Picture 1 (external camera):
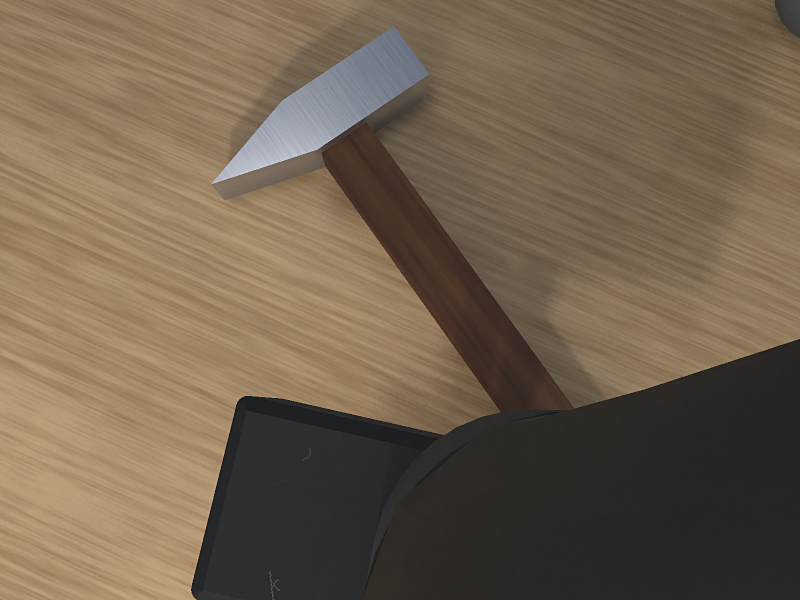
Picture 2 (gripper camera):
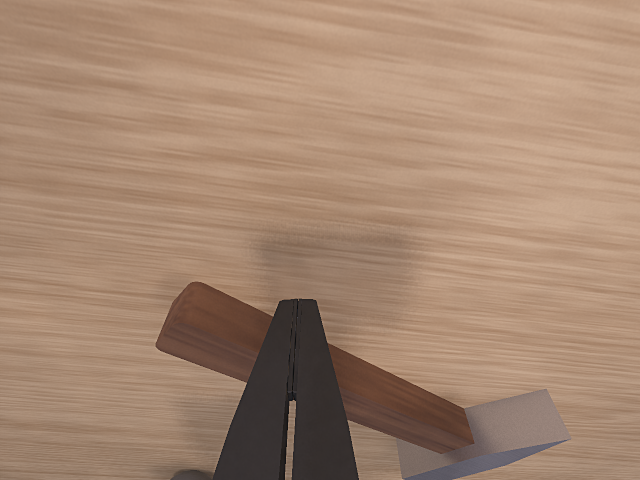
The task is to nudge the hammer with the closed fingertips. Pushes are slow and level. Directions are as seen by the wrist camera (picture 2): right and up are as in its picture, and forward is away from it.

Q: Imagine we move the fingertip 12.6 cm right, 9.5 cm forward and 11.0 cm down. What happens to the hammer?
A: It slides, and turns clockwise by about 45° (seen from above).

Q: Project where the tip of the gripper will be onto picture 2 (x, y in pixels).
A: [511, 453]

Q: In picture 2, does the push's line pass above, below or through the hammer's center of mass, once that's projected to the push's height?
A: Above it
